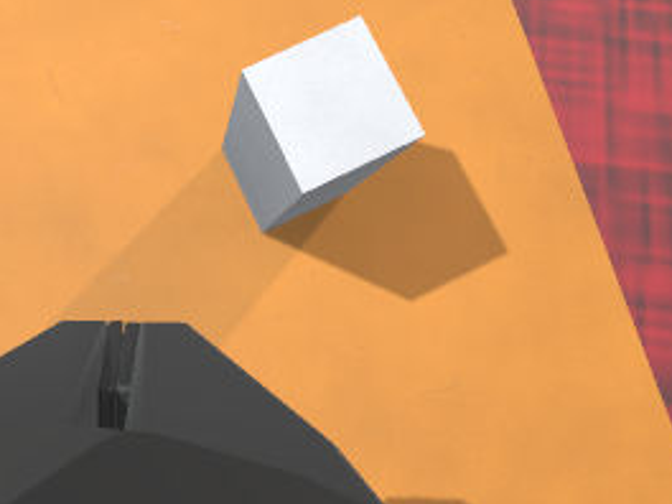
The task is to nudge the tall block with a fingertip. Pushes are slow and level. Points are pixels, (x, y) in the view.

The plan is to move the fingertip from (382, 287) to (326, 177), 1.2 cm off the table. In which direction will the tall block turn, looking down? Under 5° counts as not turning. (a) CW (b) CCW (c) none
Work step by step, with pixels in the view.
In the view, it goes mostly up.
The center of mass is at (303, 142). Projected to the push's height, it's at (287, 165).
The push's line passes right of the center of mass.
Pushing up, right of the center of mass, turns it counterclockwise.
Answer: b
